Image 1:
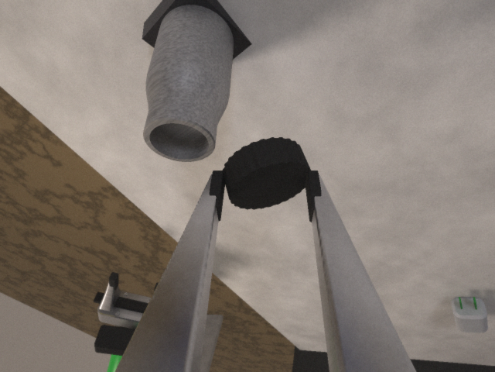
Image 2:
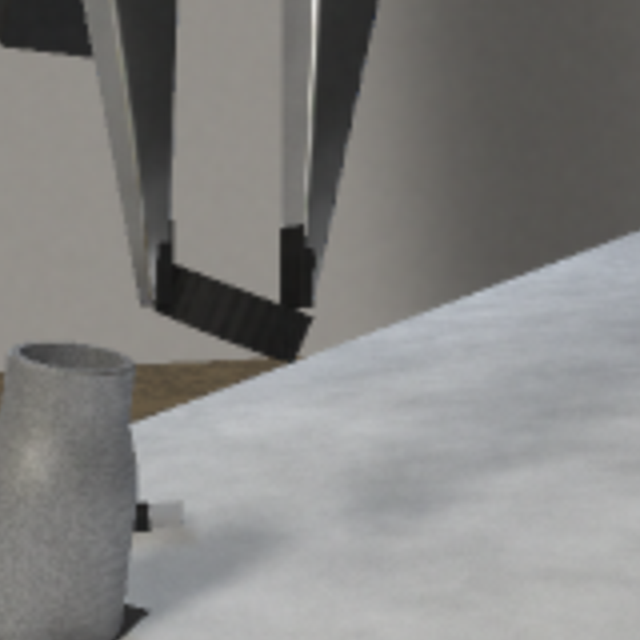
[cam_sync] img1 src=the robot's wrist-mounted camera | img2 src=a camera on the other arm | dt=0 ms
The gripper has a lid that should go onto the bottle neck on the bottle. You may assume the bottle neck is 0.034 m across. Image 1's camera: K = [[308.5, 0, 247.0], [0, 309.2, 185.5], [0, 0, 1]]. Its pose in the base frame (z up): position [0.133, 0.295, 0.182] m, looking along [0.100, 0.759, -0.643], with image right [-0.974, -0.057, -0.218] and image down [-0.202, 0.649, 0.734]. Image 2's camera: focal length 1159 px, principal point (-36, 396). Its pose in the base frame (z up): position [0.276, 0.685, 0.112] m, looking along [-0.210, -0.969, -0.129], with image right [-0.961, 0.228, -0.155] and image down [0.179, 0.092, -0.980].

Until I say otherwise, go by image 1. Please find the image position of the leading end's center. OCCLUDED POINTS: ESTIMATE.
(262, 164)
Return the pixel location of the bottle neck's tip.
(179, 142)
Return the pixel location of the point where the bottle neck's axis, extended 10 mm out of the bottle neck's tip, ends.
(176, 160)
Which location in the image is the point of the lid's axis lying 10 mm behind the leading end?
(268, 182)
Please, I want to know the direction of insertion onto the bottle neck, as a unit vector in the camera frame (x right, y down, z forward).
[0.03, -0.87, 0.49]
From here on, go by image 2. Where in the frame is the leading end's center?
(222, 336)
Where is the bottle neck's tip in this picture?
(71, 356)
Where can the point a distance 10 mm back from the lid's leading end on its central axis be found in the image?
(237, 301)
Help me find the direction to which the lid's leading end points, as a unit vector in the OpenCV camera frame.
[-0.35, 0.92, 0.17]
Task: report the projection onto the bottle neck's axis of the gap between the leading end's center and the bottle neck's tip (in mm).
7.5
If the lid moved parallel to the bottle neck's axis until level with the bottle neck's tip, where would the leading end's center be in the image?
(218, 363)
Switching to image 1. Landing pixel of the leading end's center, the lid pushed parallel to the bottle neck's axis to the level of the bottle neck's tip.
(262, 152)
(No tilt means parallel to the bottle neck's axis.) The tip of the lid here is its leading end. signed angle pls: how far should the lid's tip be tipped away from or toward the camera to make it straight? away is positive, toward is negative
-3°
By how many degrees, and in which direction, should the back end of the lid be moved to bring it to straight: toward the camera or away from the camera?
3°, away from the camera
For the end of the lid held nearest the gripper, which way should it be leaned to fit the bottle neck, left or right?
left
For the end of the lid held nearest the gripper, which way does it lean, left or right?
right
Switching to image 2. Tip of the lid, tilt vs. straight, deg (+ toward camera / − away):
8°
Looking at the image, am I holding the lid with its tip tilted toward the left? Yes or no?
Yes
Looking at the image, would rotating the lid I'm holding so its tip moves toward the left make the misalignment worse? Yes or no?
Yes
